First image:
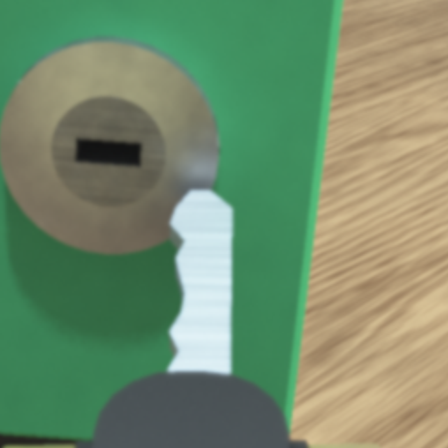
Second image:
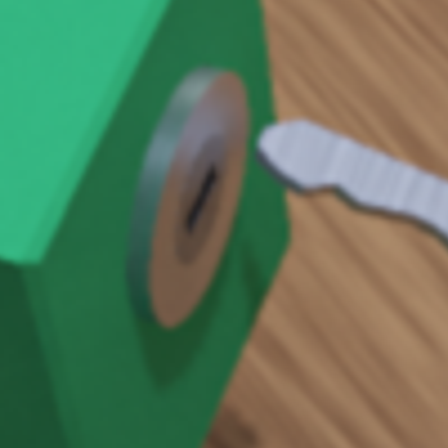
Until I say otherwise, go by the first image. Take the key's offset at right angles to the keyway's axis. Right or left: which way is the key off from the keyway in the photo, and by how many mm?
Right, 11.3 mm

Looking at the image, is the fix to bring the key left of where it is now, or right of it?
The fix is to bring it left.

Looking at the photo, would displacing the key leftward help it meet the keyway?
Yes

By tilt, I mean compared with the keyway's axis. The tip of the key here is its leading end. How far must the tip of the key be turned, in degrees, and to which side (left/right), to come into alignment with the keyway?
4 degrees, right

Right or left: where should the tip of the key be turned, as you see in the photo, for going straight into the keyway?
right

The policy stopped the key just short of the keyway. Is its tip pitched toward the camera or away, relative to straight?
Its tip is pitched toward the camera.

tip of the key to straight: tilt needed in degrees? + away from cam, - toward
+19°

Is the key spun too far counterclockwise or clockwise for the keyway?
Counterclockwise

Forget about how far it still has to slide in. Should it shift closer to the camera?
Yes
